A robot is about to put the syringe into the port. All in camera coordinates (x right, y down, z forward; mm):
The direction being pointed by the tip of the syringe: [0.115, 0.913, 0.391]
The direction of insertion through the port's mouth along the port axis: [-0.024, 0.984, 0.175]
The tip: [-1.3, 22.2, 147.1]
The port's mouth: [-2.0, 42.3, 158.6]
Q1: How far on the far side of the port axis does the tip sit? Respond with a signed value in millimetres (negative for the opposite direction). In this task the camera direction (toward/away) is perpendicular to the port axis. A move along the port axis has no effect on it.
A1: -7.8

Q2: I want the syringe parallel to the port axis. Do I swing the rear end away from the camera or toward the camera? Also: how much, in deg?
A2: Away, 13.1°

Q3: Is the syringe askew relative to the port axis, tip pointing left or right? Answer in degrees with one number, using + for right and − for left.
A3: +8.0
